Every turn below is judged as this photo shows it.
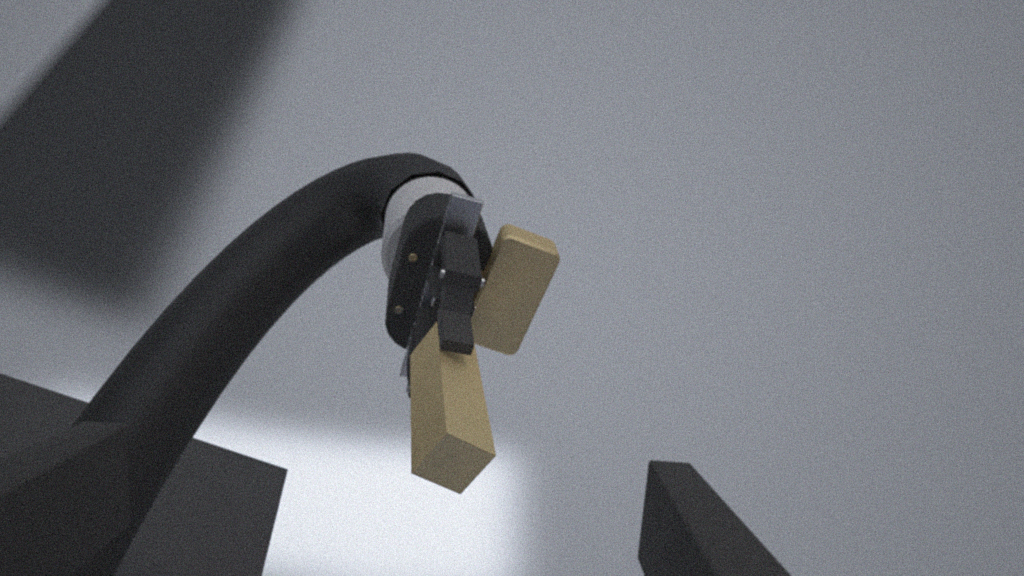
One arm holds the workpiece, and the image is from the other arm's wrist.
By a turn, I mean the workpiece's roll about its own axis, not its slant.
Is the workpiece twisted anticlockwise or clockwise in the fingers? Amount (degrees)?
Clockwise, 20.1 degrees
